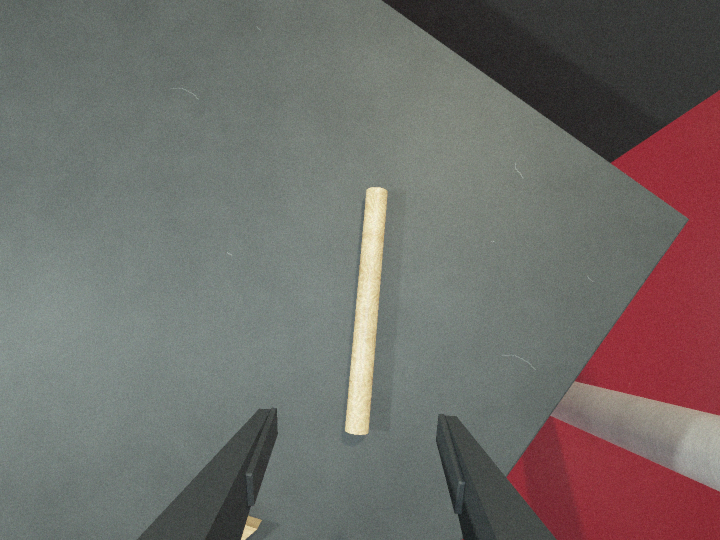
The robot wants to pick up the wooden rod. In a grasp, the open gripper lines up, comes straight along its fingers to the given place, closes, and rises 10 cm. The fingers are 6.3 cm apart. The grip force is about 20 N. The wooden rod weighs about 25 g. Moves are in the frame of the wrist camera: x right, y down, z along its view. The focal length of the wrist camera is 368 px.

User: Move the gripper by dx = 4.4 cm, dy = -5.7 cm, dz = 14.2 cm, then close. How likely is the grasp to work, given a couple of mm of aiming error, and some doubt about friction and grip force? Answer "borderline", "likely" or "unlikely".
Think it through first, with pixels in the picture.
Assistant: Open fingertips: (374, 273) and (455, 276)
Their height above the table: 0.6 cm
Way in: a finger hits the wooden rod at (371, 286).
Answer: unlikely

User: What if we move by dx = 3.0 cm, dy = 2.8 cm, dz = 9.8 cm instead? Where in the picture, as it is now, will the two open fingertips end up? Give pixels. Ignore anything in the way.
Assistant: (355, 401) and (450, 405)

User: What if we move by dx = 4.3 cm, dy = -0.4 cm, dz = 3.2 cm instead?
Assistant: (380, 384) and (511, 389)

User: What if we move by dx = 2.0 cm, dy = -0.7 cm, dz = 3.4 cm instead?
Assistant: (334, 377) and (463, 381)

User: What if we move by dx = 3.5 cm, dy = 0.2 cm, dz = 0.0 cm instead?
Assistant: (364, 426) and (524, 432)

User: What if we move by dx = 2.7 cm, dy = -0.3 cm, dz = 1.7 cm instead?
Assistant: (348, 398) and (490, 403)

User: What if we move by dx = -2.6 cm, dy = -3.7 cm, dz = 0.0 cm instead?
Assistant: (212, 326) and (371, 332)

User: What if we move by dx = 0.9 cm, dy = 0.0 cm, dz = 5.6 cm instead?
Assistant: (317, 379) and (432, 383)

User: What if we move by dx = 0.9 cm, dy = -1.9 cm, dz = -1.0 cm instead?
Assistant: (296, 380) and (467, 386)
